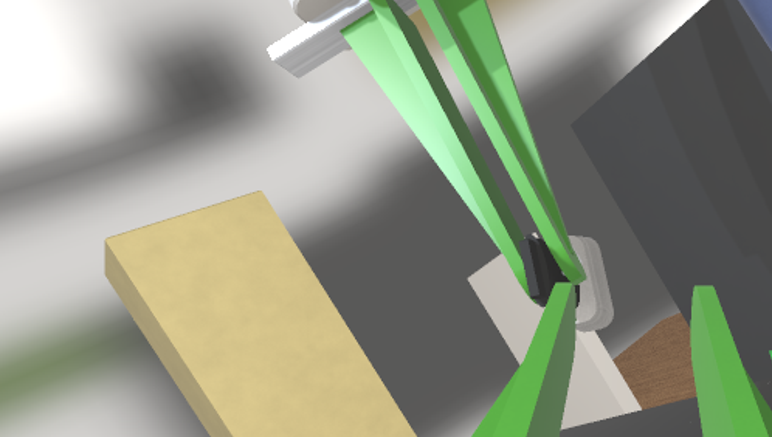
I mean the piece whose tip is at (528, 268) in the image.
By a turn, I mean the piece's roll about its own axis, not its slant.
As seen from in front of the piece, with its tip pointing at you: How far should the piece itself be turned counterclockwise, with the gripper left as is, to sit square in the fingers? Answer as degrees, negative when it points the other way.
+16.5
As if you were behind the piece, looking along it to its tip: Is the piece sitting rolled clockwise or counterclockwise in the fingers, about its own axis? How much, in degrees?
16.5 degrees counterclockwise
